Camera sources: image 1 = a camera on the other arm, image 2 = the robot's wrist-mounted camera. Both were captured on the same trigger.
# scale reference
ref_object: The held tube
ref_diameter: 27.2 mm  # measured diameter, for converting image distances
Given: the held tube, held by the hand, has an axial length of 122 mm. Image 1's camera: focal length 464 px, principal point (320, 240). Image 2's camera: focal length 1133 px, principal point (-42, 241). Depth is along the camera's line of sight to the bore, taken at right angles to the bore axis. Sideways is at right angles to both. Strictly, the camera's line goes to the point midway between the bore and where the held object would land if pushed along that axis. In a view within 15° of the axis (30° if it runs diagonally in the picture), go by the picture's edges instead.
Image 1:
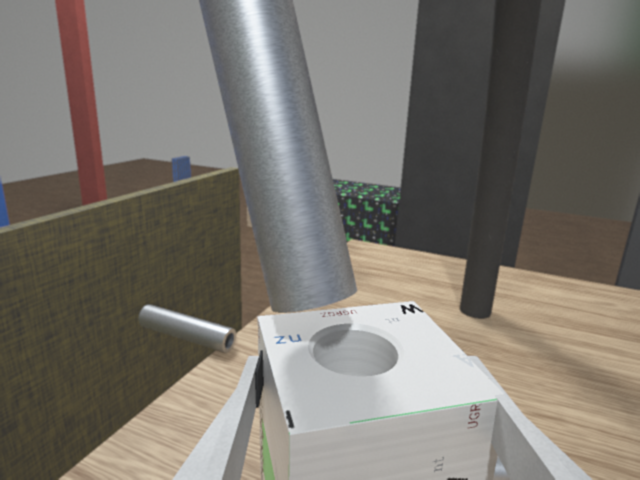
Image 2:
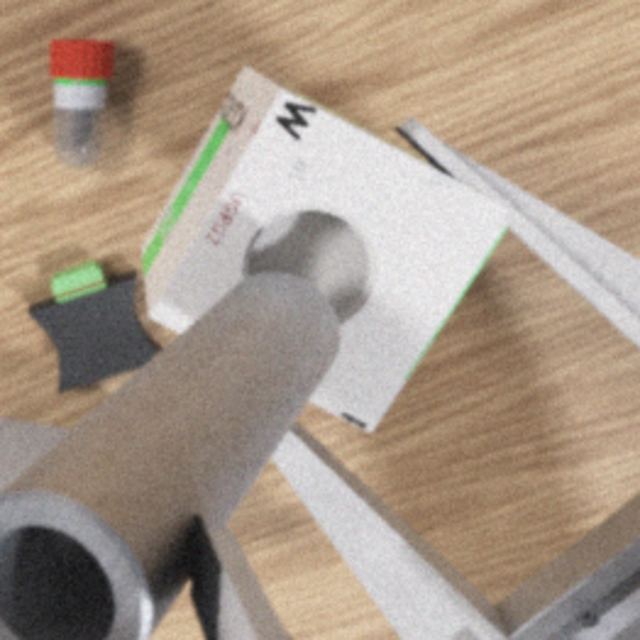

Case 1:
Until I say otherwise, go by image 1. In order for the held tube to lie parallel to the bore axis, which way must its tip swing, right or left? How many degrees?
left, 15°
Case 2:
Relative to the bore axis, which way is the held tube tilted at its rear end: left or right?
left
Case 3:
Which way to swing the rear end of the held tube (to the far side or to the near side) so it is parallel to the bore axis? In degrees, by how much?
near side, 15°
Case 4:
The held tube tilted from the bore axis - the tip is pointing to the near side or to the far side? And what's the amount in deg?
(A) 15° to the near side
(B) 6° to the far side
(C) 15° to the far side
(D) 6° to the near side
A
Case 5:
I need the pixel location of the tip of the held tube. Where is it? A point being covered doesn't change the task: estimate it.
(314, 299)
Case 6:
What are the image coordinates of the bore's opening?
(355, 347)
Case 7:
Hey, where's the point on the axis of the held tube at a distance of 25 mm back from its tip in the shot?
(296, 220)
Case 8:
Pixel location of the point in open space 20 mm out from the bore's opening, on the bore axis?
(359, 290)
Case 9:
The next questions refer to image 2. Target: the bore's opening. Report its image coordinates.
(309, 269)
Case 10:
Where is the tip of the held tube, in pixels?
(277, 331)
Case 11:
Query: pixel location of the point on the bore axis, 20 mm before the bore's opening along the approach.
(325, 292)
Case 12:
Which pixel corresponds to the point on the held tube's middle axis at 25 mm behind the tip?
(247, 365)
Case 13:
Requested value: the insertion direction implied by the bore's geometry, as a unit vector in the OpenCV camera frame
[0.13, -0.22, 0.97]
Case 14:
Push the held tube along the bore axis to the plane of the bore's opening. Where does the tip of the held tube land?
(267, 310)
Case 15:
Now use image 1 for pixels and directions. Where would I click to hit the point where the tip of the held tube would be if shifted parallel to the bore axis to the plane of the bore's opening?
(313, 346)
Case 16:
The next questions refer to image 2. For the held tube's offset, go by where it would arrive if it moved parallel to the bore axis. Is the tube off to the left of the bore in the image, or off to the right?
It's off to the left.
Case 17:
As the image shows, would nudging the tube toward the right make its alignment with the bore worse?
No
